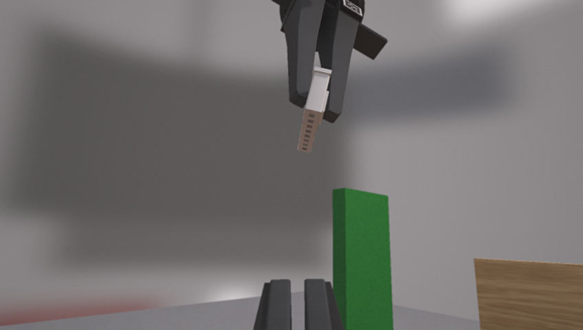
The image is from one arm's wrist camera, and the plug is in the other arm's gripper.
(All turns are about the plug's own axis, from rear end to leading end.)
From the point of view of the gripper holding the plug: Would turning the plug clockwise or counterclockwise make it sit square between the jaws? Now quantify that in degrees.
Counterclockwise, 20°
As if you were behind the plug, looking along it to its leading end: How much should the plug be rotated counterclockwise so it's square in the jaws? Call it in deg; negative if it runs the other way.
20
